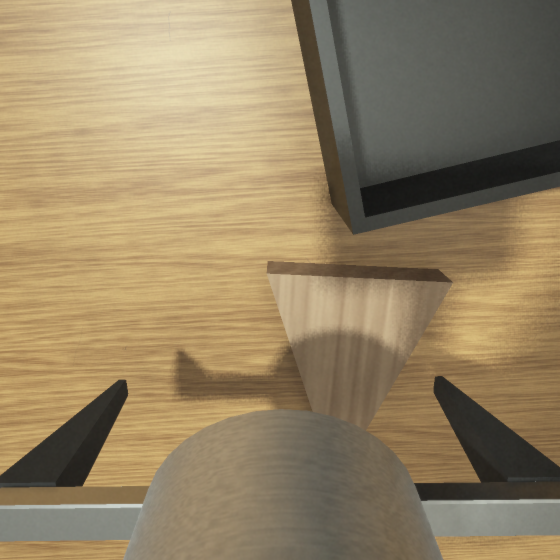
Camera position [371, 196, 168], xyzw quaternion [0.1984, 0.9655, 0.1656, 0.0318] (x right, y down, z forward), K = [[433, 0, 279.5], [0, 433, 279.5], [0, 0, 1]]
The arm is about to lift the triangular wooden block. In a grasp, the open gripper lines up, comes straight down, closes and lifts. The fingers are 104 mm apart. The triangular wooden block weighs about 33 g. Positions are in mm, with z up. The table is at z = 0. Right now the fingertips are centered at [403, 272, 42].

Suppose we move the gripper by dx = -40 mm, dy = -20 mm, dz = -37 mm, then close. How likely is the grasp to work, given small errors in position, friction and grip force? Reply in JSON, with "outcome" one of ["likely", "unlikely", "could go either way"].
{"outcome": "could go either way"}
